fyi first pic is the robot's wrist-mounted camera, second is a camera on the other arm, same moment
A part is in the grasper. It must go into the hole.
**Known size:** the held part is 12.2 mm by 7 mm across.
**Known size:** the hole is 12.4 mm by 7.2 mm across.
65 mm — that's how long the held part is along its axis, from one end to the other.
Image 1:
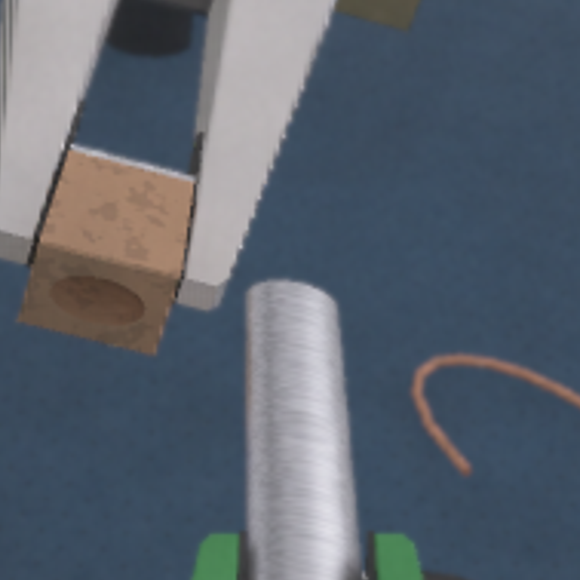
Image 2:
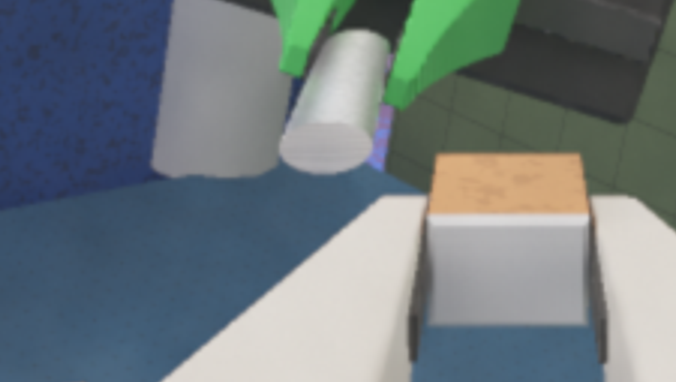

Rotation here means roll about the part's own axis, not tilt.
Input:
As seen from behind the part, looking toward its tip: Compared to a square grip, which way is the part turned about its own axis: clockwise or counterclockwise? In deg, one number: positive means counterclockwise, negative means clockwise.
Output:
-19.5

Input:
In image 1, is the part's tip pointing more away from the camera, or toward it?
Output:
Away

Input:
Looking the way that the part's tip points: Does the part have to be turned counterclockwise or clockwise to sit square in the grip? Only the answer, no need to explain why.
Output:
Counterclockwise
